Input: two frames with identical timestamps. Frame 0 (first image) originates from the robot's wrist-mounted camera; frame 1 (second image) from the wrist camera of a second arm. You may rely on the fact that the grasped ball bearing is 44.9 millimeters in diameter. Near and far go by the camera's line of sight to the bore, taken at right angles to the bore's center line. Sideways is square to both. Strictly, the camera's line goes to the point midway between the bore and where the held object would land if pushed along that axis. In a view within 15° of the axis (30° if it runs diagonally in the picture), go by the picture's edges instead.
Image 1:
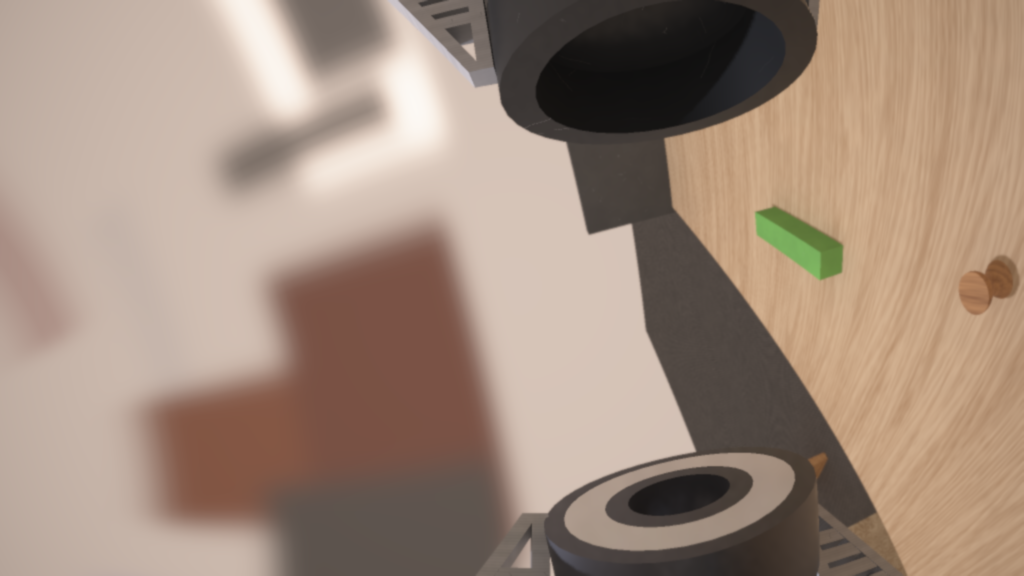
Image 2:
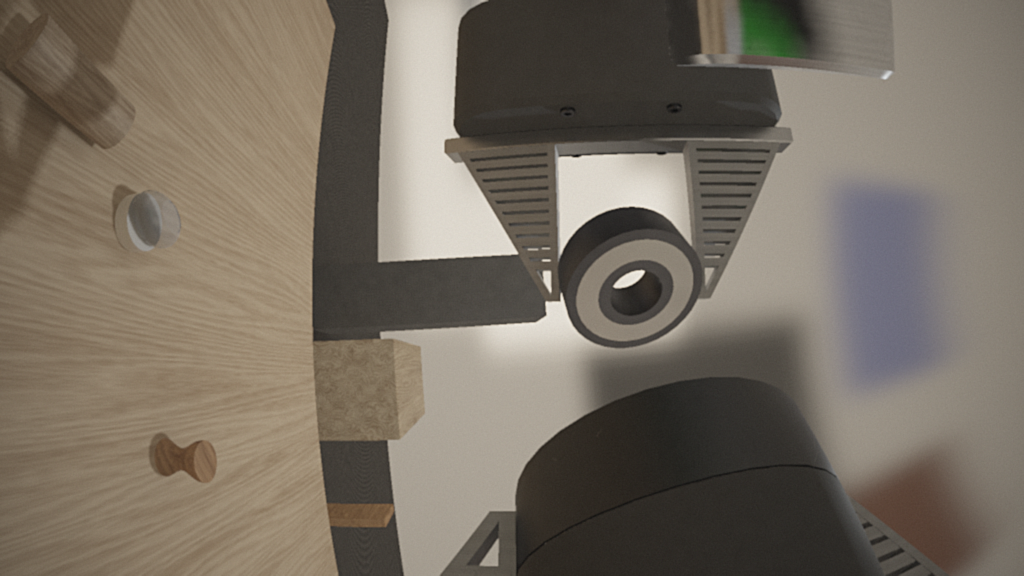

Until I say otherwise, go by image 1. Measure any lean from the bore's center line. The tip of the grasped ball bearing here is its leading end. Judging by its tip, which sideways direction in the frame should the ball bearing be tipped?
Right
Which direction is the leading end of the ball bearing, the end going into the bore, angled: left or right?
left
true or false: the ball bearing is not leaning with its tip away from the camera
false
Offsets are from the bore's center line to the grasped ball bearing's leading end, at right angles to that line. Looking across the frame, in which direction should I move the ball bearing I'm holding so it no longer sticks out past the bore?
To the right.
